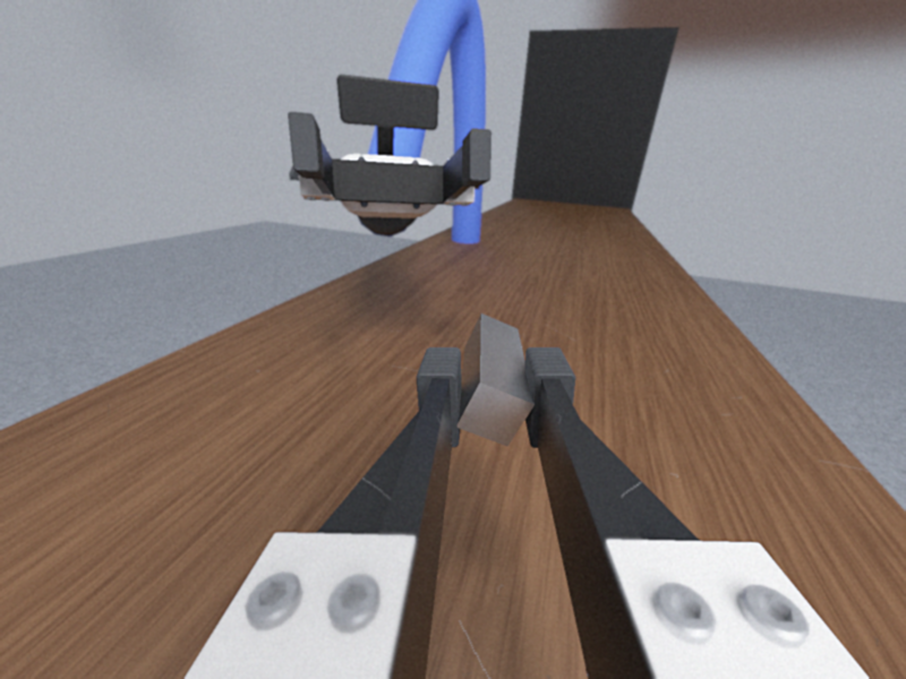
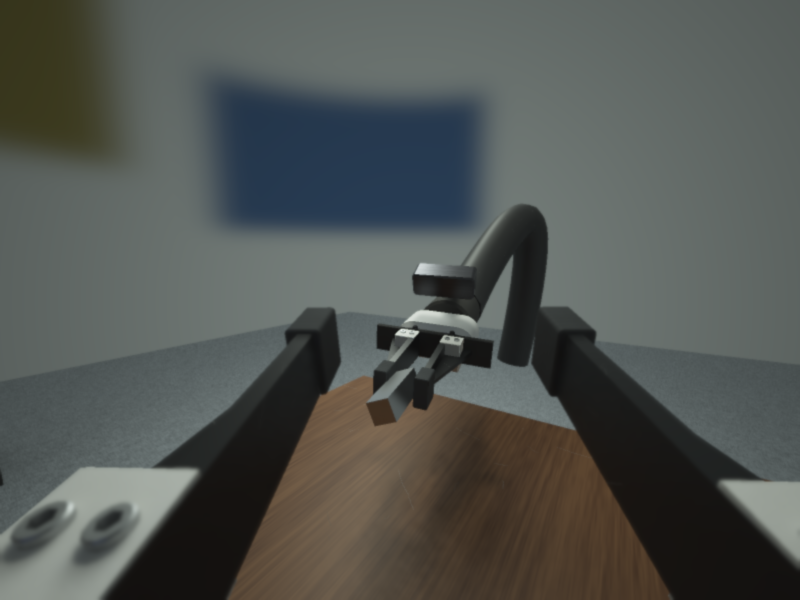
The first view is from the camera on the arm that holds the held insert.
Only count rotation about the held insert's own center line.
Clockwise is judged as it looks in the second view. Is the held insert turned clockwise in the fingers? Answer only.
no

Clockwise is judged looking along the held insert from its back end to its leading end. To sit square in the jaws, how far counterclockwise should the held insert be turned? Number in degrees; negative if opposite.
25

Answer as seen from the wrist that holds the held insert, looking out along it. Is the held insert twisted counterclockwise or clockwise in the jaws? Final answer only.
clockwise
